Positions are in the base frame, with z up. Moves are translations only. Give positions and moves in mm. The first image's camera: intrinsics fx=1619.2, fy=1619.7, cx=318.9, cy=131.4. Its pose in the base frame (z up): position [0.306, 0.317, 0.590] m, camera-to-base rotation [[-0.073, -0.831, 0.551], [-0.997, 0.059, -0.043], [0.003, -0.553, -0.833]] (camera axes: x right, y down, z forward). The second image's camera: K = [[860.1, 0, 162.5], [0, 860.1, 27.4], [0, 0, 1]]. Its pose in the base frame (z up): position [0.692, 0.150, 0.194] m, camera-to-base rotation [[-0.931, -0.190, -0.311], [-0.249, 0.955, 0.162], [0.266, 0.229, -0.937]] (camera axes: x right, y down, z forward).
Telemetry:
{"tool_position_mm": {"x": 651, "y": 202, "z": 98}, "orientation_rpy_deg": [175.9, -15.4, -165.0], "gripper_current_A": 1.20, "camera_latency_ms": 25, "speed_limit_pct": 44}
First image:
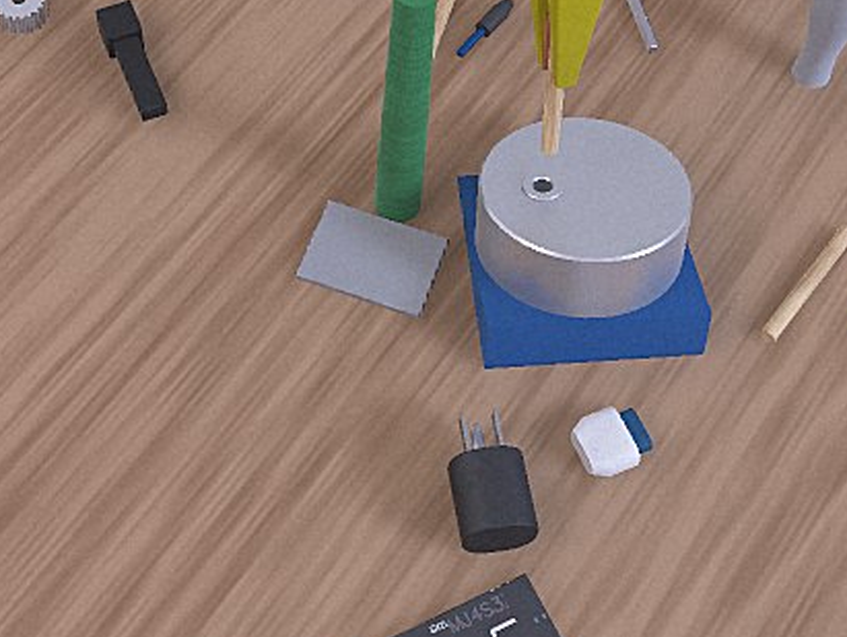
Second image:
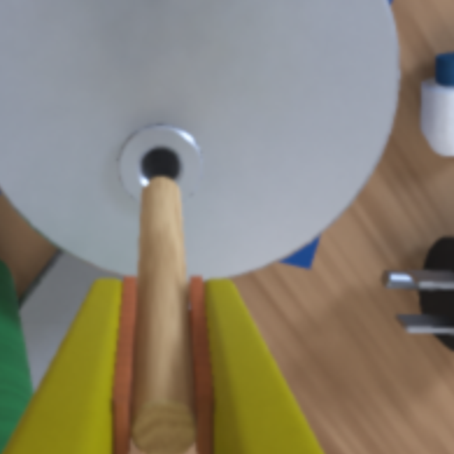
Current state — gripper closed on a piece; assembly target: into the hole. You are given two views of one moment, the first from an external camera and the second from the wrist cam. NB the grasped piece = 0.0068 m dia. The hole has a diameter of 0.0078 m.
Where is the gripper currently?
{"x": 651, "y": 202, "z": 98}
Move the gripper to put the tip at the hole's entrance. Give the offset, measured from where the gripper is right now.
{"x": -5, "y": 1, "z": -17}
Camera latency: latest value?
25 ms
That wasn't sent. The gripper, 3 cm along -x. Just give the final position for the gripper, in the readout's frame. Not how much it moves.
{"x": 621, "y": 202, "z": 98}
